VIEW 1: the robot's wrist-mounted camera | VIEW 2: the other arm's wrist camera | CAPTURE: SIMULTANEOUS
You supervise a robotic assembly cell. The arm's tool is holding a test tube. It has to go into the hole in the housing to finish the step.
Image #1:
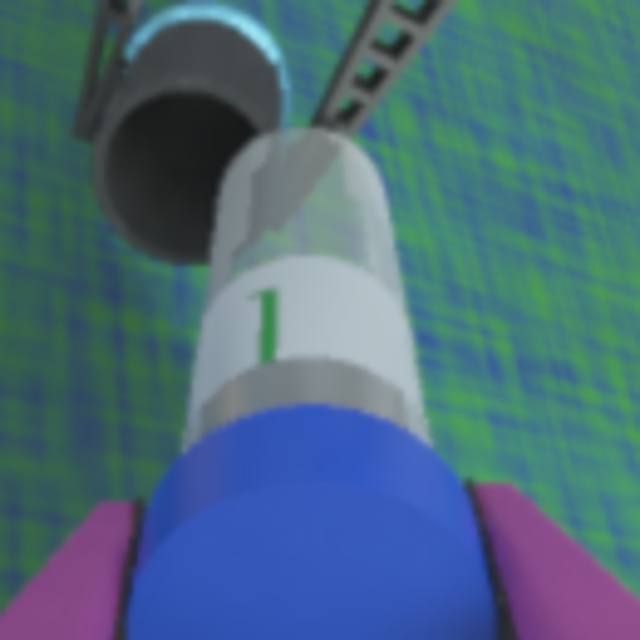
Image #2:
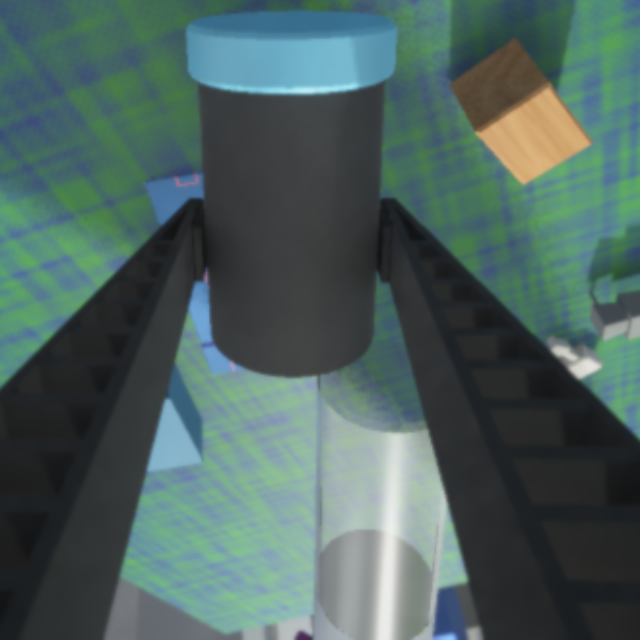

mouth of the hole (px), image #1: (187, 175)
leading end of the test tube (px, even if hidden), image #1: (302, 207)
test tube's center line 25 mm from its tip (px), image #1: (303, 262)
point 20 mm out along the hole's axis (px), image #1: (180, 212)
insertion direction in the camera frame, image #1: [-0.01, -0.51, 0.86]
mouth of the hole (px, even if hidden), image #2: (291, 327)
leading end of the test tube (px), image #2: (386, 377)
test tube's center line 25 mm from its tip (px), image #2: (381, 473)
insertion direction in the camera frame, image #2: [-0.01, -0.95, -0.32]
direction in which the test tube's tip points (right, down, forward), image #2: [-0.01, -0.94, -0.35]
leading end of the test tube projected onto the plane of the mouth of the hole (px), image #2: (388, 344)
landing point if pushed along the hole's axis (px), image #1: (301, 193)
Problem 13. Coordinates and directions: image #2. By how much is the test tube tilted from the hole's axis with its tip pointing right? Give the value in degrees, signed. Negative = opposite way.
0
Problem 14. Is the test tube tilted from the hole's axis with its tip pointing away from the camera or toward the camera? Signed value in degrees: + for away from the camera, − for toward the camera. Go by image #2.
-1
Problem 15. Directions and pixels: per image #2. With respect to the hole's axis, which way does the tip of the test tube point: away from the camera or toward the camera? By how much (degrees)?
toward, 1°
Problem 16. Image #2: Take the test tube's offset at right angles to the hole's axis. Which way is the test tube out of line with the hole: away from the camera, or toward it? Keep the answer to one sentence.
It is out of line toward the camera.
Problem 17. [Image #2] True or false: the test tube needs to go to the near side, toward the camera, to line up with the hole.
False
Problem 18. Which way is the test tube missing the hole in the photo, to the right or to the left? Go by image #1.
It's missing it to the right.
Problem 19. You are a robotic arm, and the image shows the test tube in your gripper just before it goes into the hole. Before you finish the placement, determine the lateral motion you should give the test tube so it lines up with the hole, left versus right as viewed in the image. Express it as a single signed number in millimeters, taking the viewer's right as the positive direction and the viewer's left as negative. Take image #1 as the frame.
-20 mm
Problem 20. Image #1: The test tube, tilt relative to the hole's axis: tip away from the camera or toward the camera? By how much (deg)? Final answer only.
toward, 1°
